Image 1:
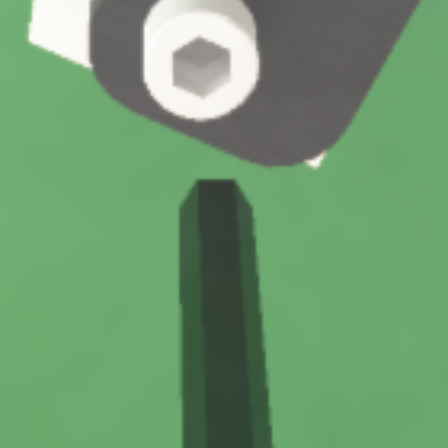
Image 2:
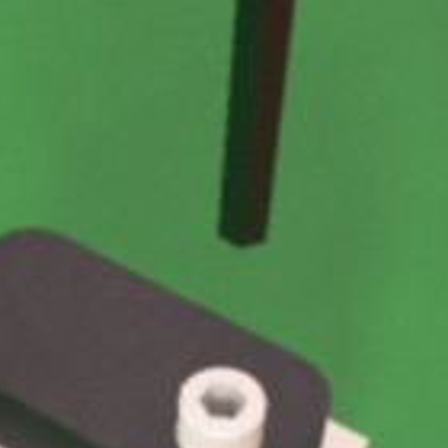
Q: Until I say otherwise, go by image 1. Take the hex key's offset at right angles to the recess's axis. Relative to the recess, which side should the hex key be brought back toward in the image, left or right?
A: Left
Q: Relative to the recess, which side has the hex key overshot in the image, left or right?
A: Right
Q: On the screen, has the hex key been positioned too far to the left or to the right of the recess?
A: It has been positioned too far to the right.
